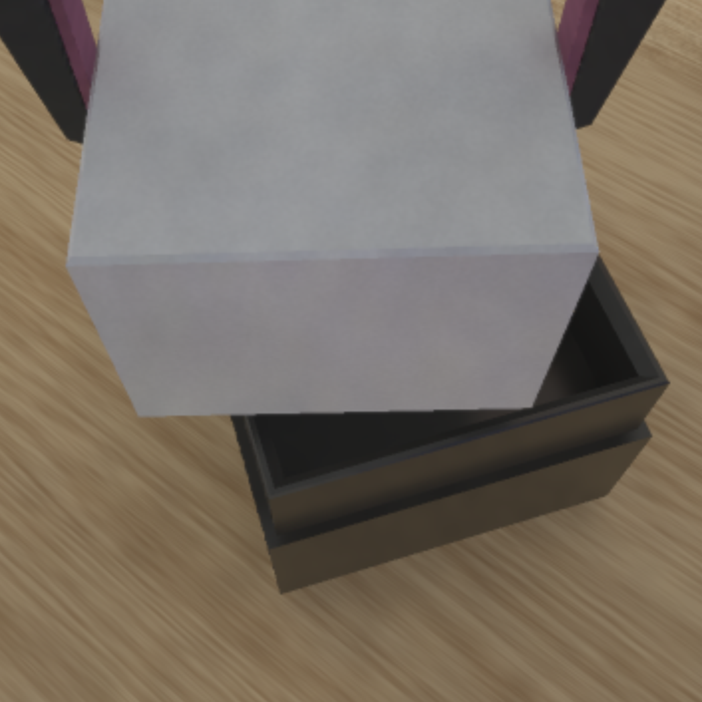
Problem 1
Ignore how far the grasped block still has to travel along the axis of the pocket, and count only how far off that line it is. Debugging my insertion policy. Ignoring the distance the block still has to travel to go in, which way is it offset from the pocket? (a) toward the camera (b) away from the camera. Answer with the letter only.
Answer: a
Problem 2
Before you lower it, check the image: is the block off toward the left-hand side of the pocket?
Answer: Yes
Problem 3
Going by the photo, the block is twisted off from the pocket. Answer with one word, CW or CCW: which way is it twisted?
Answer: CW
